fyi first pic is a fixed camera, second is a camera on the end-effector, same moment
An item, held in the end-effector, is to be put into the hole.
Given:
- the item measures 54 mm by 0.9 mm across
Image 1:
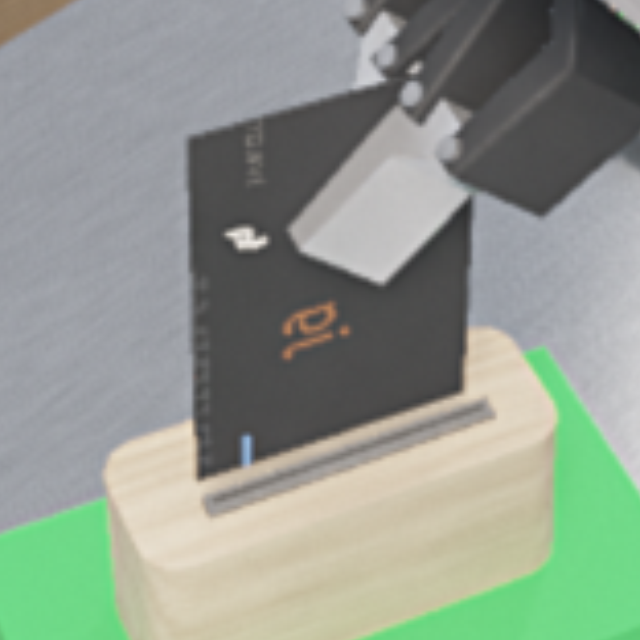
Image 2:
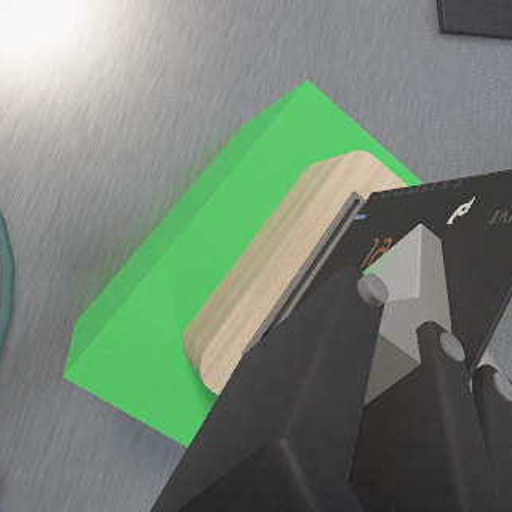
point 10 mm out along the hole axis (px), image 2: (321, 274)
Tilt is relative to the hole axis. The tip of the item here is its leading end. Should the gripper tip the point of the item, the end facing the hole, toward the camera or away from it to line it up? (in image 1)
Toward the camera
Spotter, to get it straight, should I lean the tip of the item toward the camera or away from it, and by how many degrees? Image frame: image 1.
Toward the camera, 2°
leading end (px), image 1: (332, 436)
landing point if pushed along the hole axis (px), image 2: (317, 264)
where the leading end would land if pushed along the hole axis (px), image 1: (333, 454)
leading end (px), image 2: (323, 265)
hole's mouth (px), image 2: (309, 271)
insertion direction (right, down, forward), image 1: [-0.05, 0.85, 0.53]
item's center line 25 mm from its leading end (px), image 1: (333, 343)
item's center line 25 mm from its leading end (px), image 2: (356, 270)
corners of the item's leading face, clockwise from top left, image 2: (369, 195), (371, 197), (272, 344), (270, 342)
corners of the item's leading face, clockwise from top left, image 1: (202, 478), (456, 392), (458, 395), (203, 481)
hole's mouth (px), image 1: (351, 452)
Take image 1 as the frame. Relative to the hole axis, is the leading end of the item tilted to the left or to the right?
left
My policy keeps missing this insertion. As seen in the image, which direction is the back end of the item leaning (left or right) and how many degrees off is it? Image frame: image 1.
Right, 2 degrees
